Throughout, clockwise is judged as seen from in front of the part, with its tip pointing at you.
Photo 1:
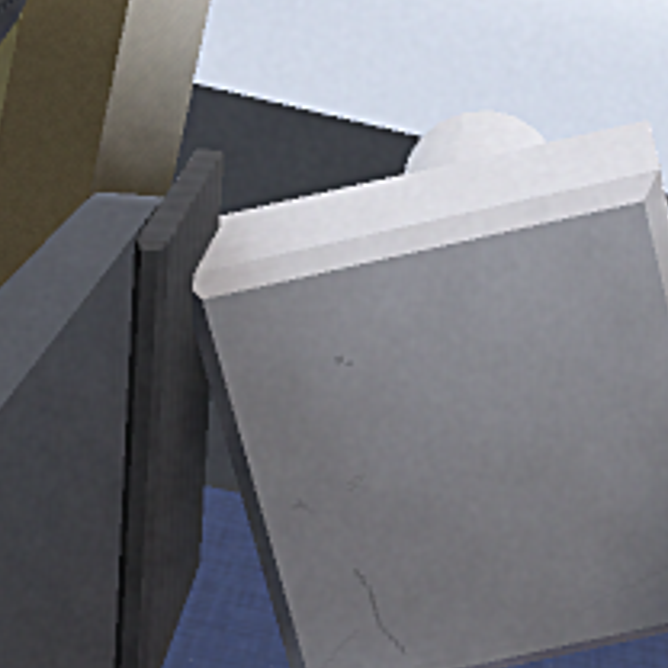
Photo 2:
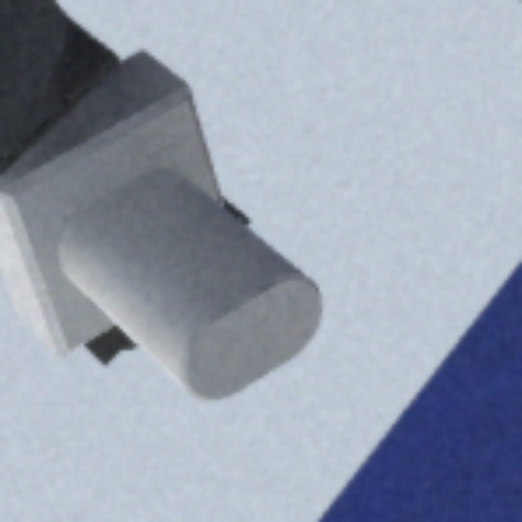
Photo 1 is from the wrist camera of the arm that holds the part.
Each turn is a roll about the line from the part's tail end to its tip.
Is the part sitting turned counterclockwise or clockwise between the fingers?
clockwise
